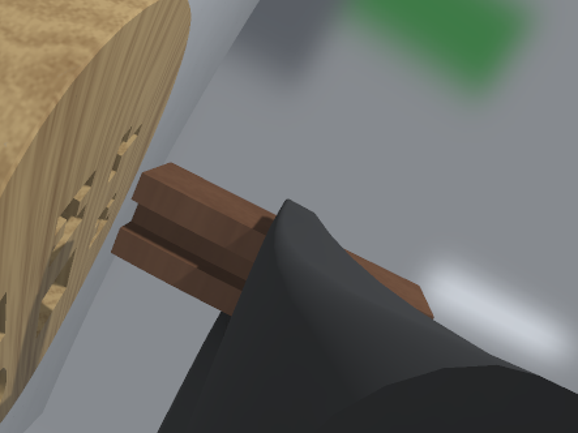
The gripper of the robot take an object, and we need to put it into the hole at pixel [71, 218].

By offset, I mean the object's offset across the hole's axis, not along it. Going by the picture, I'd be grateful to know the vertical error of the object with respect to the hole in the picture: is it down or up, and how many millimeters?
Up, 13 mm
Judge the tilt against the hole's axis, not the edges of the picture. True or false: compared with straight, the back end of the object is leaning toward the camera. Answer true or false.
true
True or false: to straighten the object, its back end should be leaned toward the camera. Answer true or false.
false
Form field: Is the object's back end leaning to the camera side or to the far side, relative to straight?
The back end leans 9° to the camera side.
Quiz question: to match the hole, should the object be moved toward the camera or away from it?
Away from it
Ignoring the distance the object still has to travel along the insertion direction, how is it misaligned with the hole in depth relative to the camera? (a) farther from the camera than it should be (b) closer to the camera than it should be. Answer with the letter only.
b
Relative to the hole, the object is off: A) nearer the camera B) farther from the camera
A
